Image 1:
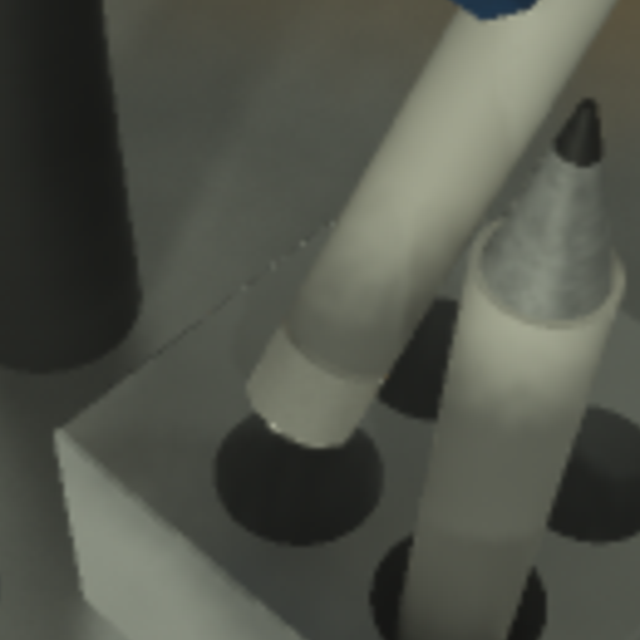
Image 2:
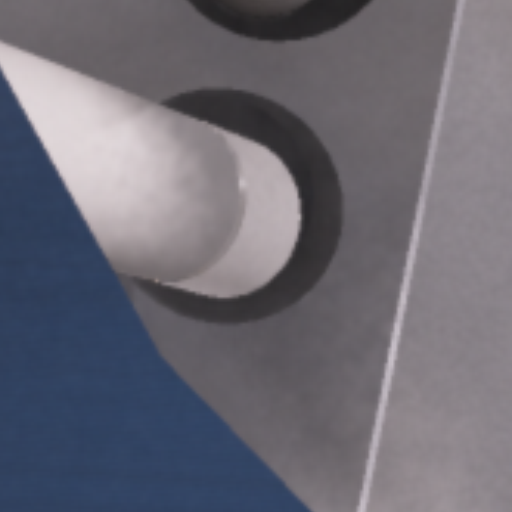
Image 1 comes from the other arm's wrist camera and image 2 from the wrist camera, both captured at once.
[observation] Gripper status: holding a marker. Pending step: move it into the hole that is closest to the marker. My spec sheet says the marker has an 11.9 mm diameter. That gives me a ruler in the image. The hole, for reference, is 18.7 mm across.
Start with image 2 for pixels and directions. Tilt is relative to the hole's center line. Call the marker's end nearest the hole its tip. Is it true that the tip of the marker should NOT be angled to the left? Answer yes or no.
no
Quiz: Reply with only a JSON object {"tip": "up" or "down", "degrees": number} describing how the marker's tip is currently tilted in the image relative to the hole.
{"tip": "down", "degrees": 11}
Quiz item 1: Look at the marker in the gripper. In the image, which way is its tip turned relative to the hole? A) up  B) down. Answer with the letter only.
B
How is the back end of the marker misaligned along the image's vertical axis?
Tilted up
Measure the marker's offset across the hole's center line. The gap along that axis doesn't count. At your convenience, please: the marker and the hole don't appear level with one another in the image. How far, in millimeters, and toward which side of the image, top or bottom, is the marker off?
Toward the bottom, 0.6 mm
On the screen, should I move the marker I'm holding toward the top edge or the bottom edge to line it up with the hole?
top
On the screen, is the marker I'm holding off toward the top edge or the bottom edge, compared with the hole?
bottom
